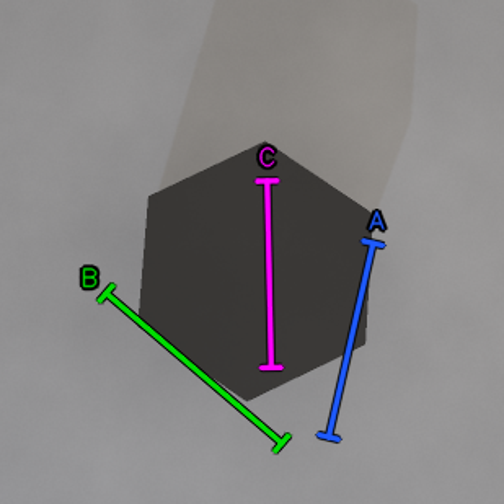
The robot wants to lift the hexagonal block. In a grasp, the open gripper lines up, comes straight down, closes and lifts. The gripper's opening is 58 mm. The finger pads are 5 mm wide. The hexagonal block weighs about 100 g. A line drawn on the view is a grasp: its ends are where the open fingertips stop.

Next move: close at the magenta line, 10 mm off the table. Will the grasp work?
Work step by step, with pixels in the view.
Open fingertips: [267, 180] and [271, 367]
Way in: a finger hits the hexagonal block at [295, 378].
Answer: No
